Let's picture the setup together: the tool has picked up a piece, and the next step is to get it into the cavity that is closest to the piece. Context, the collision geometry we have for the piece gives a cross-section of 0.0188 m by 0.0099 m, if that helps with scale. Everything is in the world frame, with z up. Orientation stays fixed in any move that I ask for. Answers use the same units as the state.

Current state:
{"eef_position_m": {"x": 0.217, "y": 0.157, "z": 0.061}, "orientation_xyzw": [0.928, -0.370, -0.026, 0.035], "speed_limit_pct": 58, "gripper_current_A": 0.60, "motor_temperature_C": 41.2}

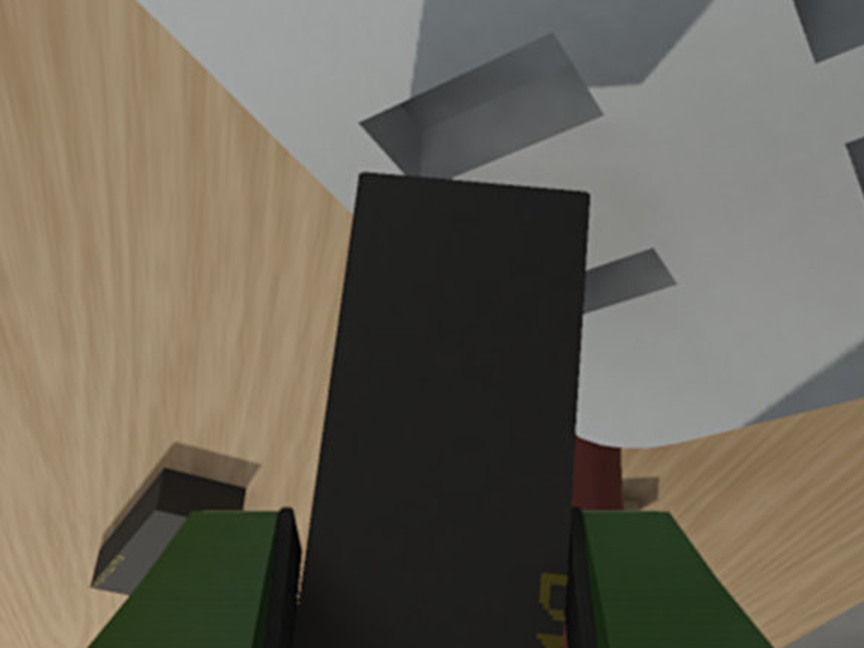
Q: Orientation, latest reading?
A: [0.928, -0.370, -0.026, 0.035]
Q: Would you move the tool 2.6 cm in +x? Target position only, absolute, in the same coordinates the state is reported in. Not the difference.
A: {"x": 0.243, "y": 0.157, "z": 0.061}
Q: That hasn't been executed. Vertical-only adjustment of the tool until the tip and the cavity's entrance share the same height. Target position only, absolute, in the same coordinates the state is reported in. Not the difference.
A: {"x": 0.217, "y": 0.157, "z": 0.053}
